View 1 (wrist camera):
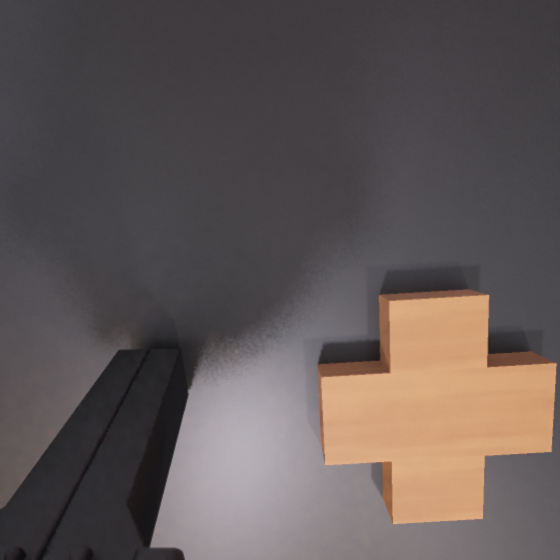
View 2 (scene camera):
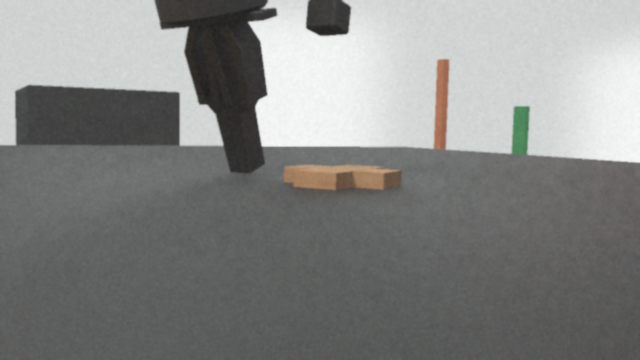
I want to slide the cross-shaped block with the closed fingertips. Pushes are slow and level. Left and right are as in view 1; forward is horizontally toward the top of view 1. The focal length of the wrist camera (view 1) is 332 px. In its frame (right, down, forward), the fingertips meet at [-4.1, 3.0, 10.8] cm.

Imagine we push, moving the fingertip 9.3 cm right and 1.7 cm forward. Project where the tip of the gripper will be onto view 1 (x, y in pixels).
[444, 320]

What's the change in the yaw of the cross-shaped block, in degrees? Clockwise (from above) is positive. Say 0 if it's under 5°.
39

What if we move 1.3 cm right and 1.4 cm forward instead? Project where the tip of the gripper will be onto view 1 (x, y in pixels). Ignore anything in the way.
[194, 332]

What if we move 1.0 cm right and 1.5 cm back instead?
[187, 417]

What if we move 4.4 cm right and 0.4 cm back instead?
[291, 383]
